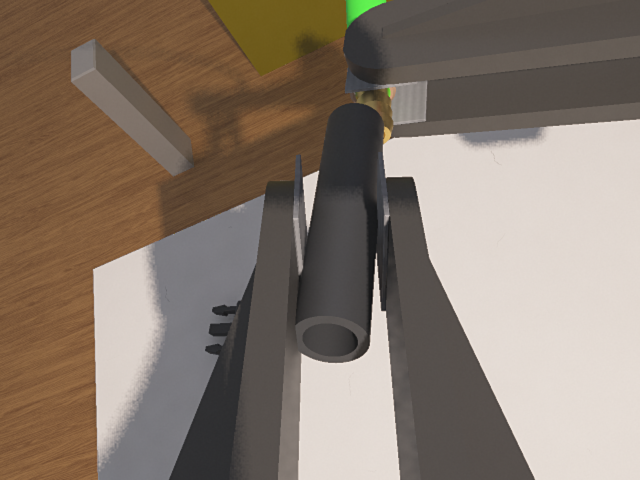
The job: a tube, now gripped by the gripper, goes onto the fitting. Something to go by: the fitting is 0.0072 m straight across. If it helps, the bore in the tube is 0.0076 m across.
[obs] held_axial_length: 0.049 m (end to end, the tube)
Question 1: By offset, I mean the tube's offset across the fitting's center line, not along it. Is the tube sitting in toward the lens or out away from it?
in
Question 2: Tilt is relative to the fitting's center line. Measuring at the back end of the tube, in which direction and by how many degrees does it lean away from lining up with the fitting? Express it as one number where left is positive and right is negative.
+5°
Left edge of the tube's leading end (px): (327, 127)
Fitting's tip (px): (376, 135)
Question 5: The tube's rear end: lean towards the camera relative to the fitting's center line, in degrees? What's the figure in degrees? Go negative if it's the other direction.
8
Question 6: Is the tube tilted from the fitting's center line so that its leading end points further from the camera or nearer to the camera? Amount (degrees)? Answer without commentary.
Further, 8 deg
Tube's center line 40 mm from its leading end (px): (336, 288)
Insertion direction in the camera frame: [0.00, -0.80, 0.60]
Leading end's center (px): (355, 126)
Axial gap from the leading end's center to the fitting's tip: 1.0 mm
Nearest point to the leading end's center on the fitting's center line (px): (376, 139)
